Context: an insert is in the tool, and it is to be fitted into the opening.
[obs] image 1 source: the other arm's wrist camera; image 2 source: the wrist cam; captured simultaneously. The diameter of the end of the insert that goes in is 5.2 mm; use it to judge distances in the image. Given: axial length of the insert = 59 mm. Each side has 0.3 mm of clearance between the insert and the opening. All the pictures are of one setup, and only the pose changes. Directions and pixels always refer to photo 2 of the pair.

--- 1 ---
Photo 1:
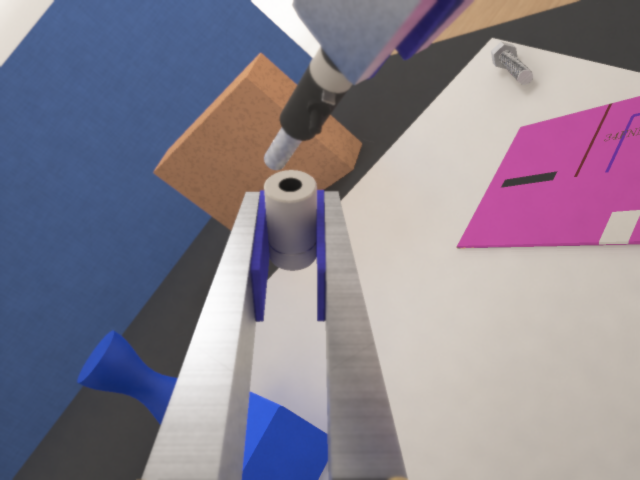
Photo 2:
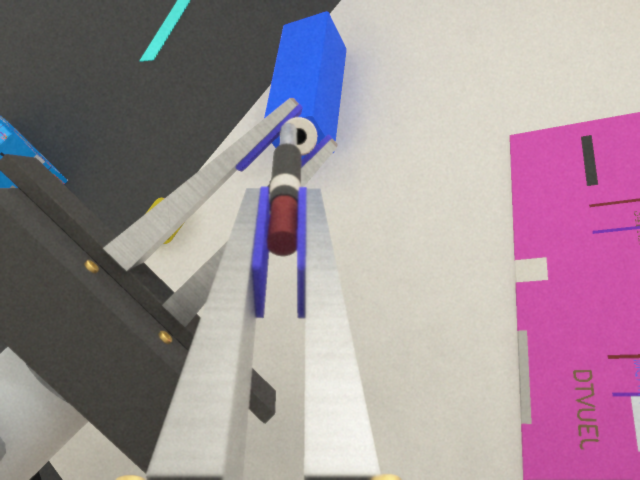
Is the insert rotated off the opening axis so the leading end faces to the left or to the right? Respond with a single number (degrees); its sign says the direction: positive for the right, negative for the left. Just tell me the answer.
0

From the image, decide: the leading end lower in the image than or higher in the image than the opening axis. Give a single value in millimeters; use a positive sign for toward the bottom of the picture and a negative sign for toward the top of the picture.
-1.9

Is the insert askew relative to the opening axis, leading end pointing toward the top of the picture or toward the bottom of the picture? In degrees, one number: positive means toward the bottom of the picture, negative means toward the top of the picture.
-32
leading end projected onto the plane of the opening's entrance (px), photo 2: (289, 130)

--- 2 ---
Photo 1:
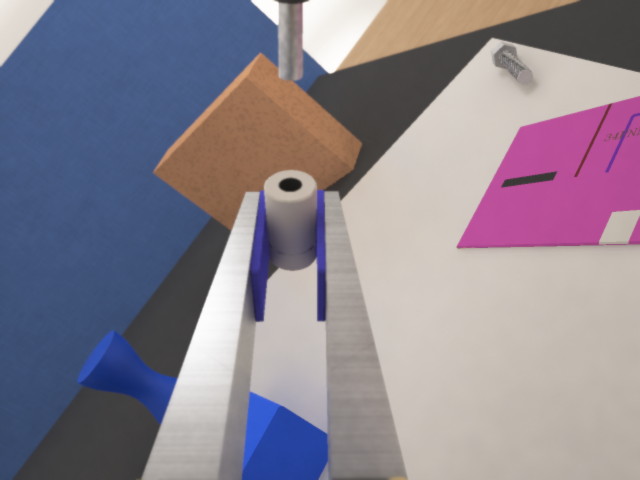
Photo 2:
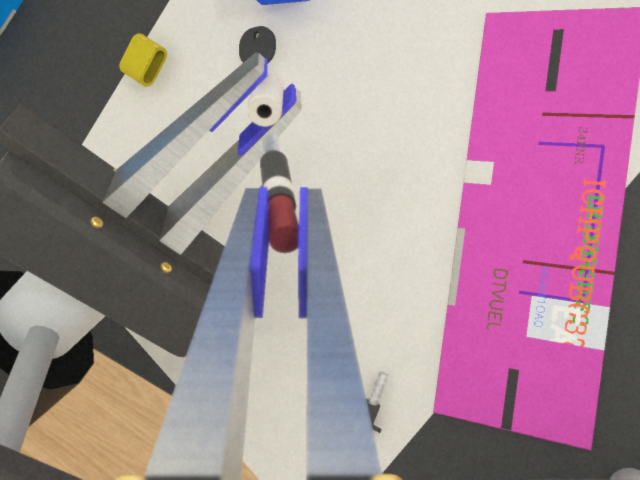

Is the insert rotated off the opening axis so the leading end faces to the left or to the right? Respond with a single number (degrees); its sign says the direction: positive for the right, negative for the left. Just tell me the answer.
-6

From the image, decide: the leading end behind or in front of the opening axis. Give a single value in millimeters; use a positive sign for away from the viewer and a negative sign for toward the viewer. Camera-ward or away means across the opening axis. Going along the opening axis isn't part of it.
-3.0

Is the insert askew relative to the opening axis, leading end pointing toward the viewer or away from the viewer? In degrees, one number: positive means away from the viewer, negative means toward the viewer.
6
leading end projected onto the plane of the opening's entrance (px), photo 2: (274, 105)

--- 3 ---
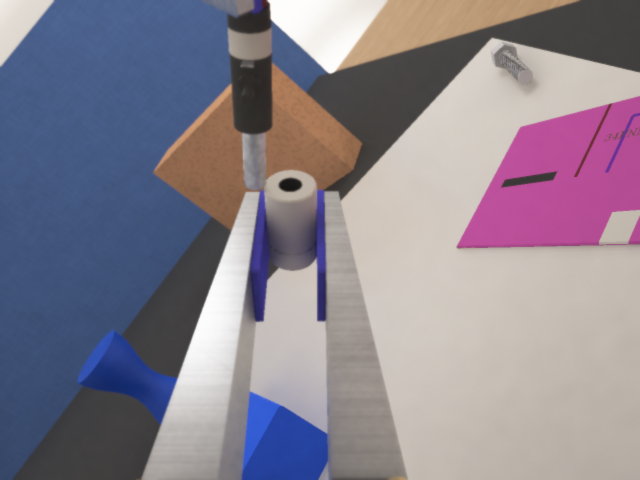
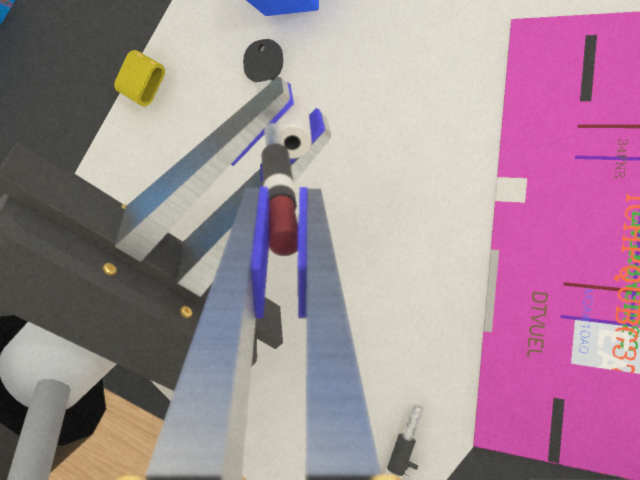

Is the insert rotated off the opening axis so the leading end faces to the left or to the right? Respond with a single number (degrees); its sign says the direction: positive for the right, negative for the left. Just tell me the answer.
-3

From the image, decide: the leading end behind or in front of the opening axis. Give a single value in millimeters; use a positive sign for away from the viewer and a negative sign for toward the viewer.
-5.3

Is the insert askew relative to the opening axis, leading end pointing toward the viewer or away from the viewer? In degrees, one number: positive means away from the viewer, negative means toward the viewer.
0
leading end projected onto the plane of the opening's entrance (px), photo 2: (272, 128)

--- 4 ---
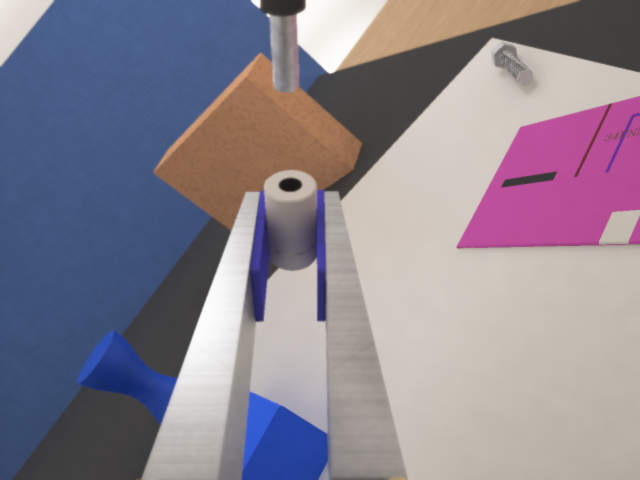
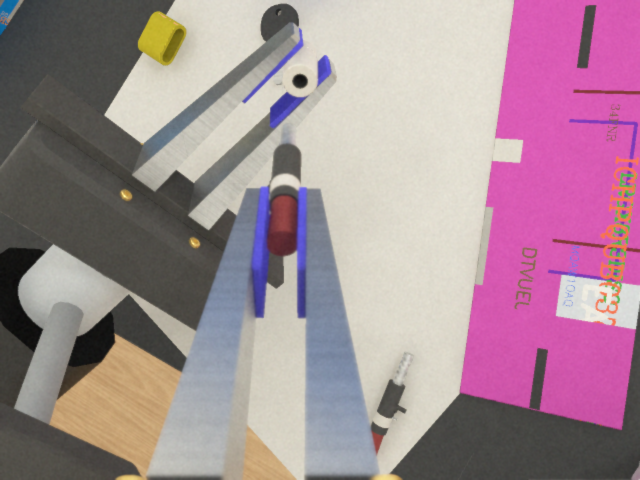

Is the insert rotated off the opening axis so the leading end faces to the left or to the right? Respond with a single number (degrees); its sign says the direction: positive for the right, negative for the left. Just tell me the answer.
0

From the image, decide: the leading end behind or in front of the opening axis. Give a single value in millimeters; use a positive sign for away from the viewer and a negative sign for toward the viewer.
3.9

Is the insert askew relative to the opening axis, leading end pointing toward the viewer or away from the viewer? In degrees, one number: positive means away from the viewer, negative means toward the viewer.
0
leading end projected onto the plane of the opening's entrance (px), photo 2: (291, 90)
